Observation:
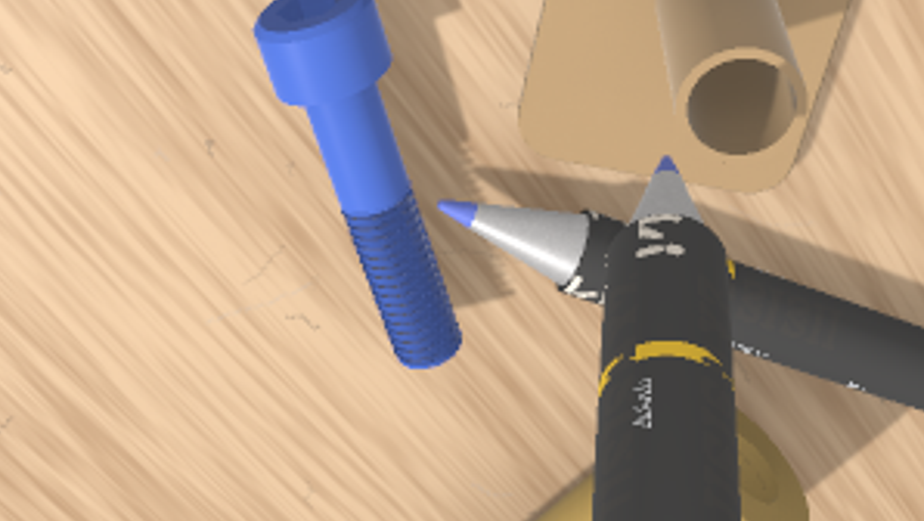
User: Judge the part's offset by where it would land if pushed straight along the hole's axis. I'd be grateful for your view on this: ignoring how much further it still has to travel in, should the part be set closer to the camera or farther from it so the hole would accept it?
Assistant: closer
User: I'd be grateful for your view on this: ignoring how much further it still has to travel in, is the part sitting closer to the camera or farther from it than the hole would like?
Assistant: farther
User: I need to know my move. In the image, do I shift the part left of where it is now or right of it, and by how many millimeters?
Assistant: Right of it, 11.1 mm
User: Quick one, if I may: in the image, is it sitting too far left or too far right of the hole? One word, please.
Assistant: left
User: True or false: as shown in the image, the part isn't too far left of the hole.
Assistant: False
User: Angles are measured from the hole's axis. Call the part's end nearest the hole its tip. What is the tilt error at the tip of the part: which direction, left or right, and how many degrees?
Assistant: Right, 5°
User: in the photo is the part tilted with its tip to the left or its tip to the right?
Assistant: right
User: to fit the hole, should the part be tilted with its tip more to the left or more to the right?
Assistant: left
